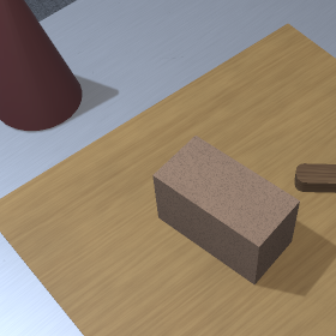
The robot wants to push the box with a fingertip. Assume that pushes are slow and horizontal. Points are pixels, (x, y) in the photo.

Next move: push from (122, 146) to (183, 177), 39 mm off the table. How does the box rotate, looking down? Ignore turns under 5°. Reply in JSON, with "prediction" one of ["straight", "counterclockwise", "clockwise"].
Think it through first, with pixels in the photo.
In the photo, it goes mostly right.
The center of mass is at (225, 209). Projected to the push's height, it's at (225, 199).
The push's line passes through the center of mass.
Pushing right, through the center of mass, slides it with almost no turn.
Answer: {"prediction": "straight"}
